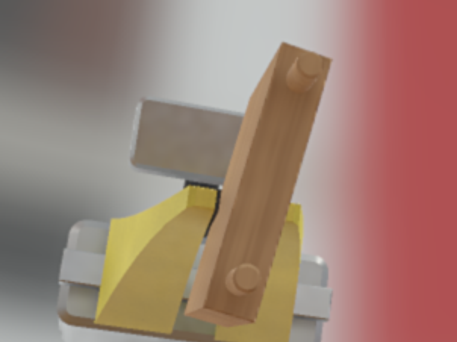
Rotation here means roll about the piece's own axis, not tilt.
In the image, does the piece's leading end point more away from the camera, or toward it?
toward
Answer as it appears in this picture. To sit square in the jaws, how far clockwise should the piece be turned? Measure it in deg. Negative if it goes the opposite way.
-8
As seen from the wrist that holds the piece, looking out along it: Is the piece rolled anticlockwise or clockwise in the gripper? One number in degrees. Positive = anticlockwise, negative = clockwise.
8
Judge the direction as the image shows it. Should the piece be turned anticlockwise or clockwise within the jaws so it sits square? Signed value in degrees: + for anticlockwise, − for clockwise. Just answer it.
8
